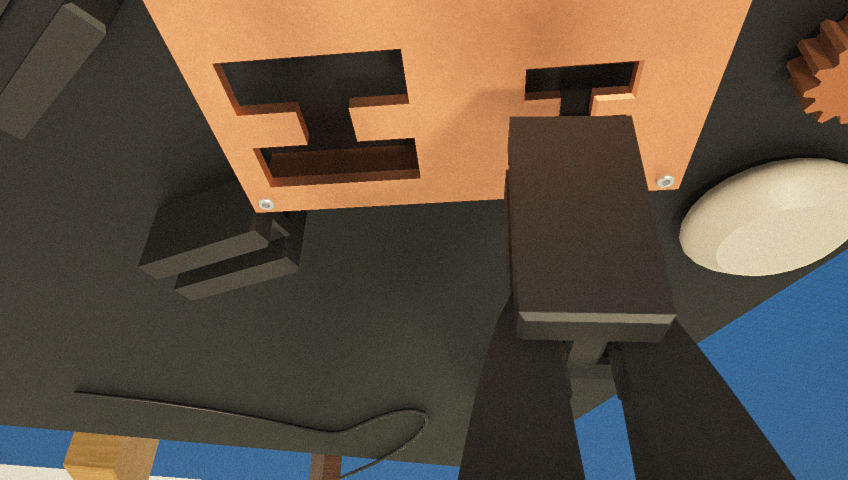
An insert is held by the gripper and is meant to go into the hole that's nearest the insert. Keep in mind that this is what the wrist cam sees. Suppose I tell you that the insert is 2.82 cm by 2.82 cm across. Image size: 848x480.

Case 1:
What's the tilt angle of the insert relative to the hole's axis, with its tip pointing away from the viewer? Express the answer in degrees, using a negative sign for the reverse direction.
1

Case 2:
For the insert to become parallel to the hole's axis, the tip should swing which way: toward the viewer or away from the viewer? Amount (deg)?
toward, 1°

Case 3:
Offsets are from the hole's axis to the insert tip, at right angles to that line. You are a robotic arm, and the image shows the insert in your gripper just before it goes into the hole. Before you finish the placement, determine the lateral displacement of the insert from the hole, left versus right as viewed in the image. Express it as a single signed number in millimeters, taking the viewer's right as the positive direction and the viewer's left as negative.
-5.8 mm

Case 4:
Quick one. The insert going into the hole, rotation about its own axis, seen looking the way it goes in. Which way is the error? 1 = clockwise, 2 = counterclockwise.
1

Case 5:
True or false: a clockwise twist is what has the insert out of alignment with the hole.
True

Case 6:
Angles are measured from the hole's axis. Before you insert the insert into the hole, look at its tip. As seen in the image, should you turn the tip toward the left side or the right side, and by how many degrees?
The left side, 2 degrees

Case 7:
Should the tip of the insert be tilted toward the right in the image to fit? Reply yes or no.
no

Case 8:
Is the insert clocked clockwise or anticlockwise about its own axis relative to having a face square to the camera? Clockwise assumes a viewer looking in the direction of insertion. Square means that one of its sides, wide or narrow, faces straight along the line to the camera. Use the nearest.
clockwise

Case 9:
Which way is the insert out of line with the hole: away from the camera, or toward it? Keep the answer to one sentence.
It is out of line toward the camera.

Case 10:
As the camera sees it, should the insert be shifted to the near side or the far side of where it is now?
the far side
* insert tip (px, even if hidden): [562, 154]
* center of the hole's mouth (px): [576, 110]
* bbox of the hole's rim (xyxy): [522, 64, 637, 149]
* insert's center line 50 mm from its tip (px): [582, 330]
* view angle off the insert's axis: 46°
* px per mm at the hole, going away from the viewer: 2.6
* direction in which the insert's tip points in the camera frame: [0.05, -0.81, 0.59]

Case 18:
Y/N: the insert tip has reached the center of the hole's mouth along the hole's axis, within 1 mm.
no
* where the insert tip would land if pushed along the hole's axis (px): [553, 103]
